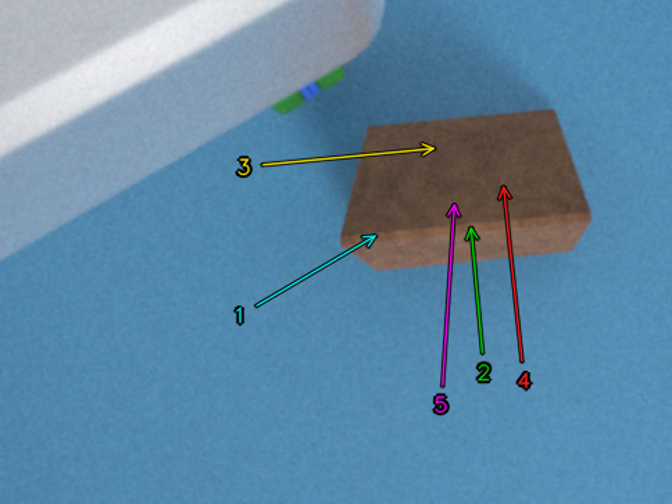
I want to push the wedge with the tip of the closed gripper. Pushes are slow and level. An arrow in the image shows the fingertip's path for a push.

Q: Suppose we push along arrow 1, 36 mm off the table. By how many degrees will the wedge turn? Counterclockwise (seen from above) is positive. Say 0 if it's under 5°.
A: 0
